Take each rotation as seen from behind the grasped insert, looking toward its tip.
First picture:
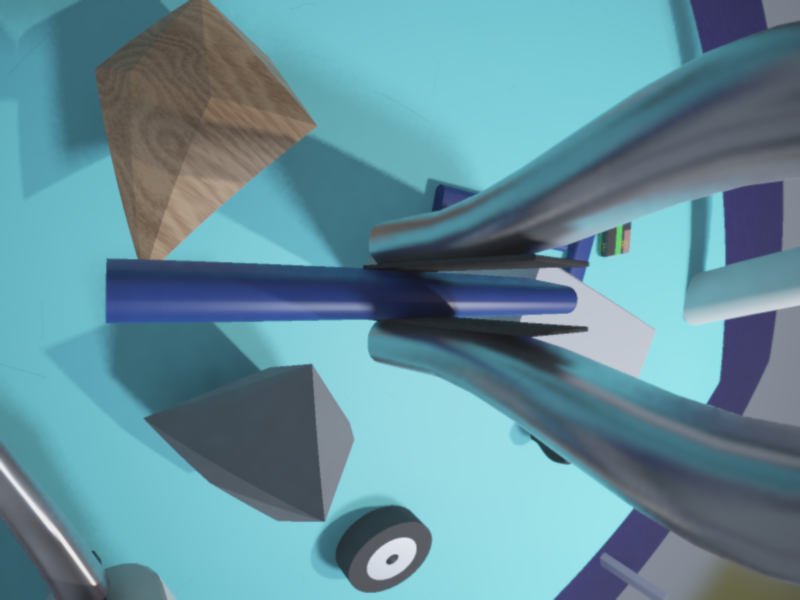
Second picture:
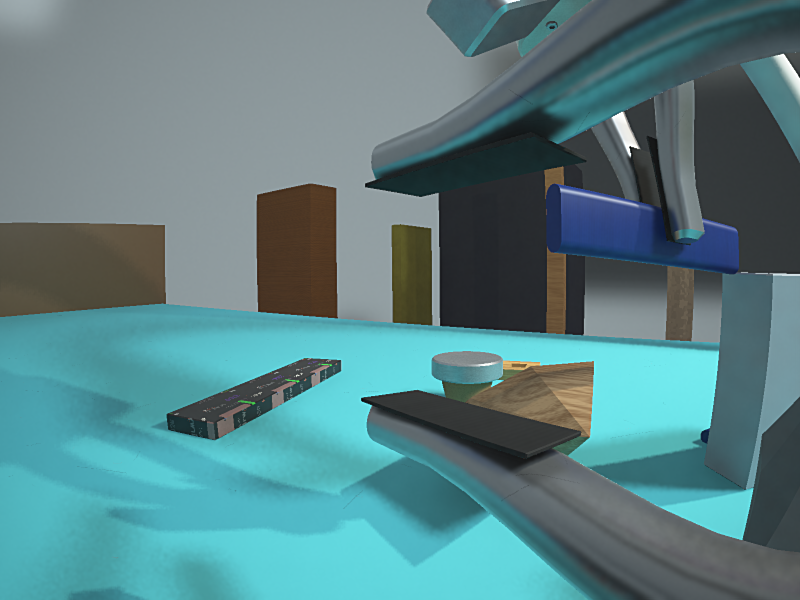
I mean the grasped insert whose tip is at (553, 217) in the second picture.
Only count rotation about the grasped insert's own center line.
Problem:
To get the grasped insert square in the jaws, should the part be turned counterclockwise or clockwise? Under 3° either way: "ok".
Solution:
clockwise
